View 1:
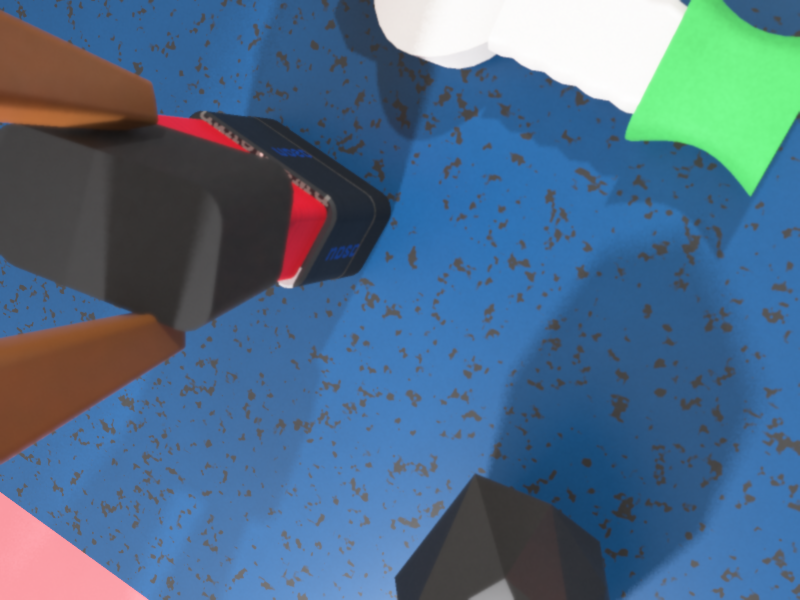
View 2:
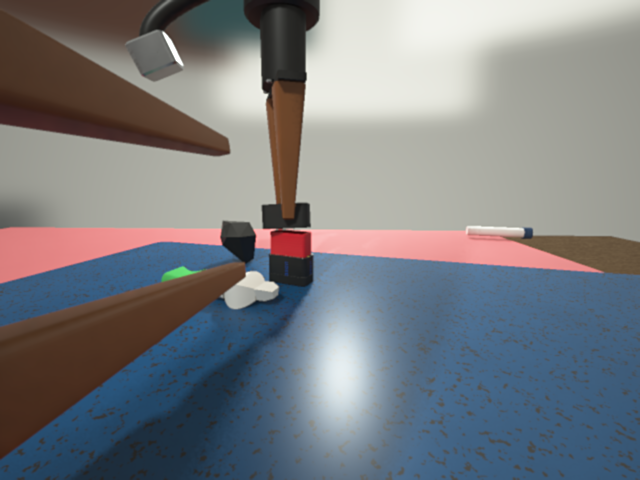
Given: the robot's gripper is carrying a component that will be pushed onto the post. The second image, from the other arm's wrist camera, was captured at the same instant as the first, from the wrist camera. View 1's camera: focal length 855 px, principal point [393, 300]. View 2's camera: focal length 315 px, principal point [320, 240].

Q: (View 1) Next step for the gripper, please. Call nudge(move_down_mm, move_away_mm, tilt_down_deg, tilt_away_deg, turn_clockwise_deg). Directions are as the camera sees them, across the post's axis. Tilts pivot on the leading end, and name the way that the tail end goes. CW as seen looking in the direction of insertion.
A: nudge(0.1, 3.4, -10, 1, 15)
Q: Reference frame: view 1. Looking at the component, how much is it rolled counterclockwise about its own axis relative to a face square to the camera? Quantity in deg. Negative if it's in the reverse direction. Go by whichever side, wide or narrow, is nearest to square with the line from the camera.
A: -32
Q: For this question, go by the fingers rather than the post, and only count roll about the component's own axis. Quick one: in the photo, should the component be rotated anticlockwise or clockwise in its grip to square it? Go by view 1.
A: It should be rotated anticlockwise in its grip.
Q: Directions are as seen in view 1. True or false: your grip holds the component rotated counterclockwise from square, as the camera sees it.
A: False
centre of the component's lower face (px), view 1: [183, 199]
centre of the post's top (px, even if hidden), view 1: [178, 200]
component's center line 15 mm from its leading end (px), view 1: [127, 218]
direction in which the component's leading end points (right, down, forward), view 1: [0.37, -0.30, 0.88]
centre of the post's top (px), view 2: [290, 231]
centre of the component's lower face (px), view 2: [287, 228]
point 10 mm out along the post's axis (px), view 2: [290, 220]
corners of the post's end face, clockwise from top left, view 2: [269, 231], [278, 228], [312, 231], [304, 234]
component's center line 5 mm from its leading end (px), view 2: [286, 222]
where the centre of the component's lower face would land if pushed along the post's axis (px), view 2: [287, 231]
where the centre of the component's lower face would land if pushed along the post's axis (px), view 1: [194, 199]
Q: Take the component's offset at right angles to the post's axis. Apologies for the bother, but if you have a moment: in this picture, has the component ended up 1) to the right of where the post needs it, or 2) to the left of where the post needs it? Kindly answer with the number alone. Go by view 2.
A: 2
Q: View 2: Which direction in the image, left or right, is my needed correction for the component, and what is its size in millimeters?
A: Right, 3.4 mm
